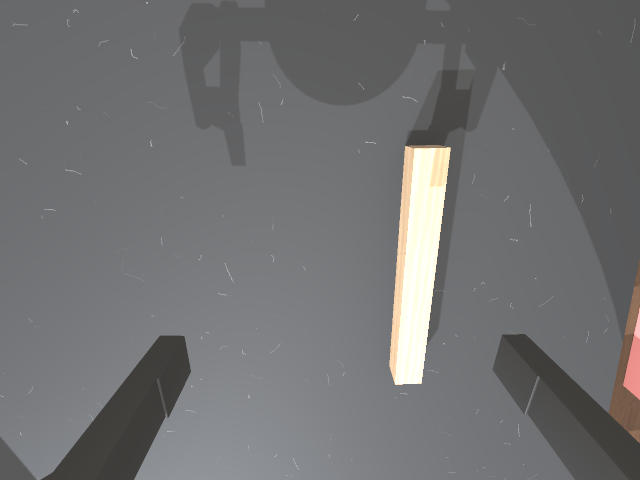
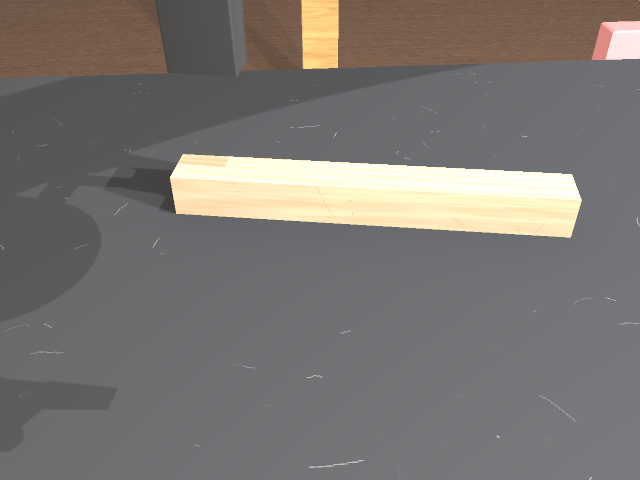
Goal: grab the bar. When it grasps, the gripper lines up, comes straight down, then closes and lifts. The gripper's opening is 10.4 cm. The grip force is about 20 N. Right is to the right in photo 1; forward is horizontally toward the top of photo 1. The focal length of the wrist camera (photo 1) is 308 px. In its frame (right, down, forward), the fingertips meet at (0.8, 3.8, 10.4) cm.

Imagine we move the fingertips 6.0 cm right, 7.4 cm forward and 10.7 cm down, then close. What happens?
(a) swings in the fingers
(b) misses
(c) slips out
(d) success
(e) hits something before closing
b
